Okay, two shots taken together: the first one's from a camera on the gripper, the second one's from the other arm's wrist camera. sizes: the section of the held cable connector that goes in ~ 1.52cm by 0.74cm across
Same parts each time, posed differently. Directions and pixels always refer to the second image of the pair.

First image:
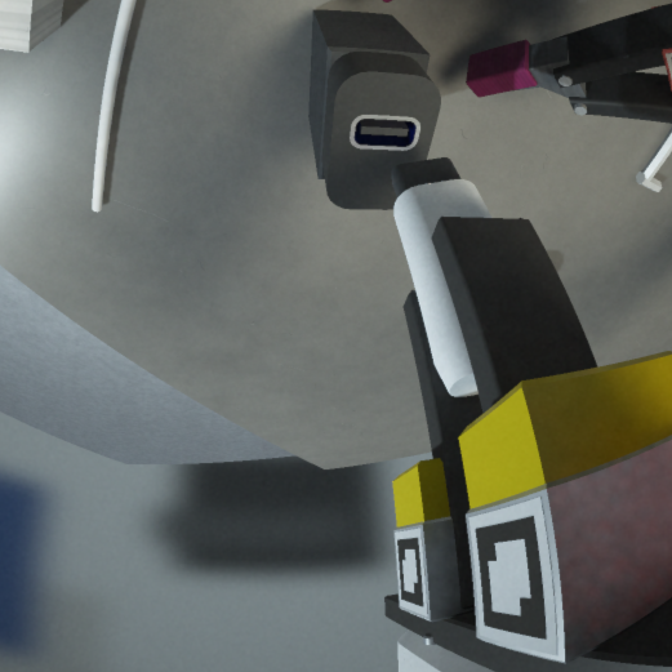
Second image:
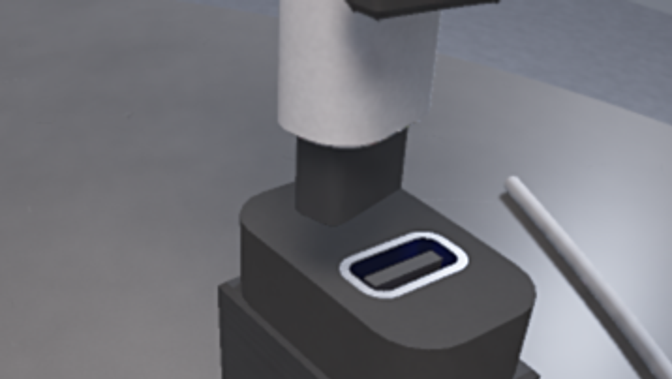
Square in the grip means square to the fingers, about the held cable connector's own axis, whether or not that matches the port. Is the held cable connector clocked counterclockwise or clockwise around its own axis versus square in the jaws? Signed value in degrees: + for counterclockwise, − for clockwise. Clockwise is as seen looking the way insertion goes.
13.9
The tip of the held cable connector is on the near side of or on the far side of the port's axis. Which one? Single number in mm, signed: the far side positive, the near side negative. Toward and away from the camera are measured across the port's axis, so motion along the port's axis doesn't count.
-2.3
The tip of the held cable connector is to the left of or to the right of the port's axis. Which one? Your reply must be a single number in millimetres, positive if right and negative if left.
-8.0
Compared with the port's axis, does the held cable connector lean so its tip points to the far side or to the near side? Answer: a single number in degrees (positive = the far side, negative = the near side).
0.4
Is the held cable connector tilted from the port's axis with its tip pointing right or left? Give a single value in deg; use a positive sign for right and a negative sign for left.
0.3

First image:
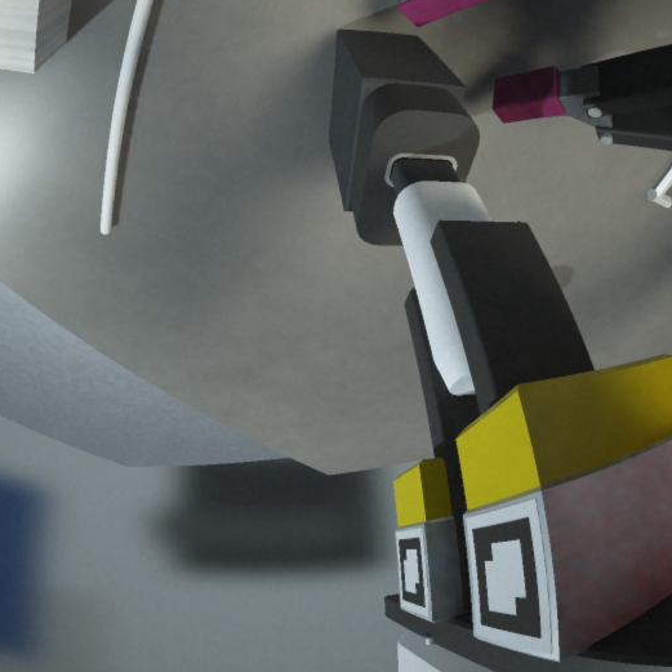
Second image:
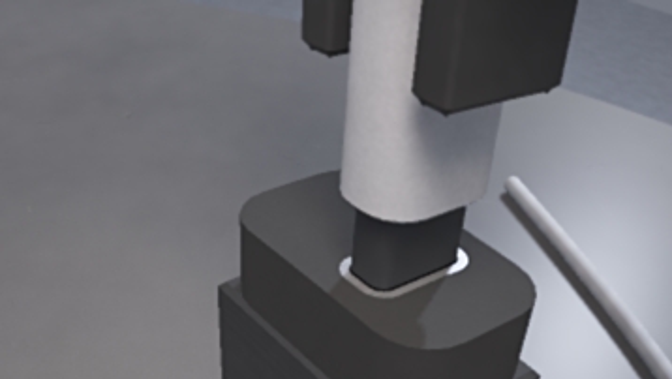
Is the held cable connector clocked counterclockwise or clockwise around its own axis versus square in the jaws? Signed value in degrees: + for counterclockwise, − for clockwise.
0.0
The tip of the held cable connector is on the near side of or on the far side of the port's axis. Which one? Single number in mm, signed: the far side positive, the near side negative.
0.0
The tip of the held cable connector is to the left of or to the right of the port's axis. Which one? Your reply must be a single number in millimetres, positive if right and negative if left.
0.0
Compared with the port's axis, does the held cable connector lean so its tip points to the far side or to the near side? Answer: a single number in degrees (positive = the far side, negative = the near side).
0.0
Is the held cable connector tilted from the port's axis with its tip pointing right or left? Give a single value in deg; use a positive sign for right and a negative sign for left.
0.0

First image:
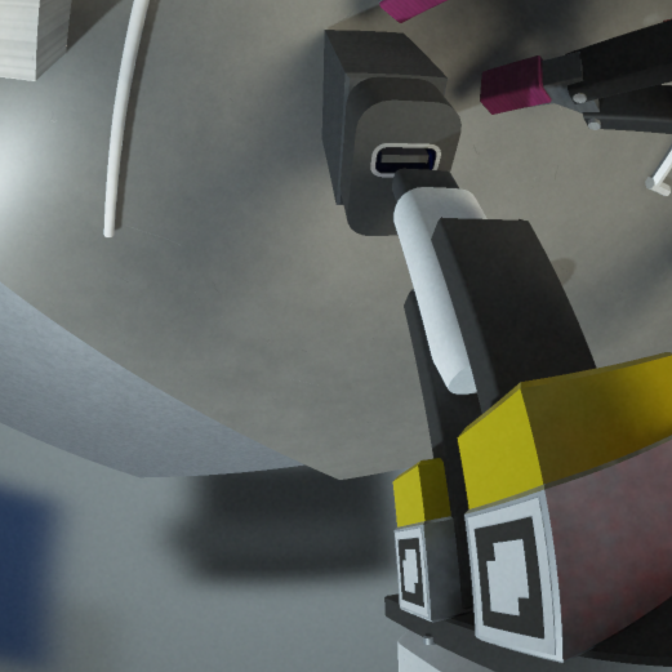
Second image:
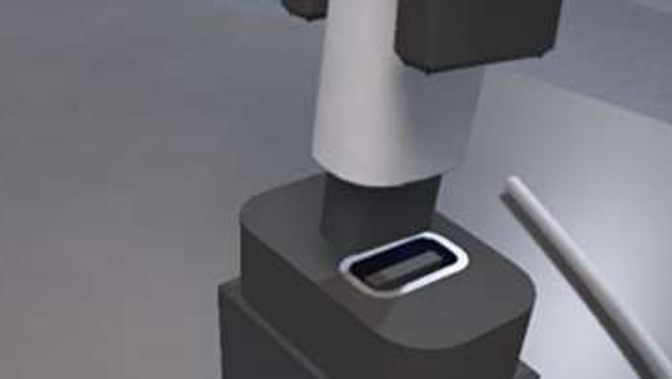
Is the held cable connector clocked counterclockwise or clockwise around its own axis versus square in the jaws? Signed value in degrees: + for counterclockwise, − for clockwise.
0.5
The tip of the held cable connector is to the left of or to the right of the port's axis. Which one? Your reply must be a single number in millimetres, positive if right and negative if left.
-4.4
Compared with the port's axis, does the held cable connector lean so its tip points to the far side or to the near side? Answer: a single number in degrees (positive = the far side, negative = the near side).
1.1
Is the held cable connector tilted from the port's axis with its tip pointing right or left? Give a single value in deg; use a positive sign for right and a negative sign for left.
-3.4
